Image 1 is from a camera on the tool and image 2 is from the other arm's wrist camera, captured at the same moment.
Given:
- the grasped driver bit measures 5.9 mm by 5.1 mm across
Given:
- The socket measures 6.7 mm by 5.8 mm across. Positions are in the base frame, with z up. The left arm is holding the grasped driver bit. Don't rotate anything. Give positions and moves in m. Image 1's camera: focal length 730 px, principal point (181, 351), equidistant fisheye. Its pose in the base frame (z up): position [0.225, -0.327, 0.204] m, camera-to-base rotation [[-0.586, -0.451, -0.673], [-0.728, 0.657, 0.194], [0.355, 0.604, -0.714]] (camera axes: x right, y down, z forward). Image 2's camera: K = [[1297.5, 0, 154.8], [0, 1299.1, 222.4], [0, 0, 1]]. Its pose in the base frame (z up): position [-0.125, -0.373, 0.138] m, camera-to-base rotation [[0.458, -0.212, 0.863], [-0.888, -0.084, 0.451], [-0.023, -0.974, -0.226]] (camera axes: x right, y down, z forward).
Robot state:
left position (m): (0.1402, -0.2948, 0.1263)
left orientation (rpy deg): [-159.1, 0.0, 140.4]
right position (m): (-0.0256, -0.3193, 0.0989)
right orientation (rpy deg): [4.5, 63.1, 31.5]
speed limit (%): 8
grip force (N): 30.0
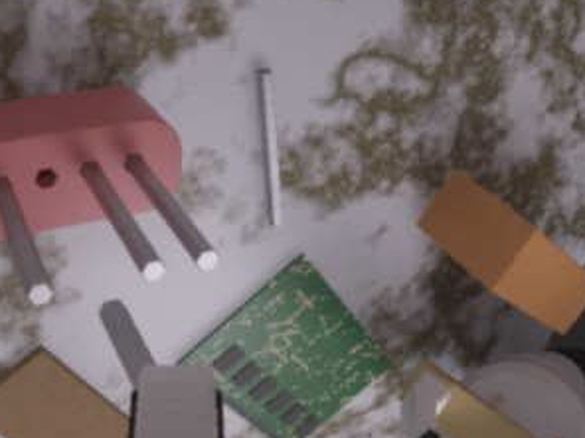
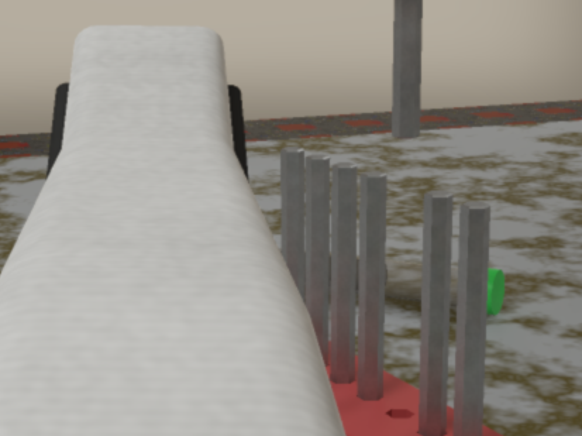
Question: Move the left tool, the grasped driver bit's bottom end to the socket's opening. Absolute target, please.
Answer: (0.1402, -0.2948, 0.0639)
